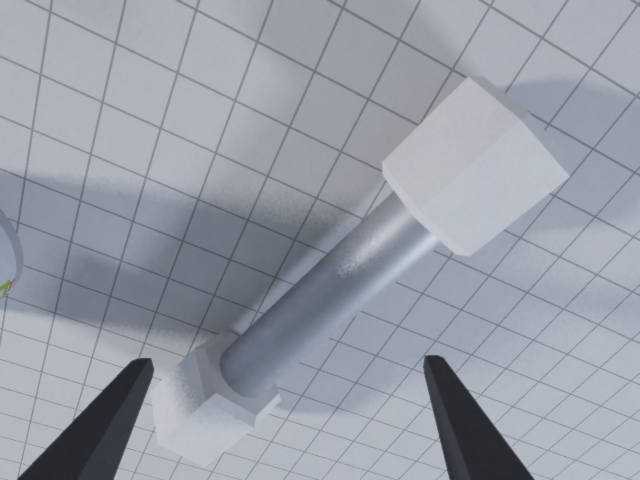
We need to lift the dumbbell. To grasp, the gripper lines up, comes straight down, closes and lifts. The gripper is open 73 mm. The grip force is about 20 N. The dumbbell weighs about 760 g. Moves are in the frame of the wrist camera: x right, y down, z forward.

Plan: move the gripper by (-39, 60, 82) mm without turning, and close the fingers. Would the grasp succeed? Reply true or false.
false

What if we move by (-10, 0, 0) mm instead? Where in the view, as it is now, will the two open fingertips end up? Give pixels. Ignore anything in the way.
(117, 363) and (388, 361)
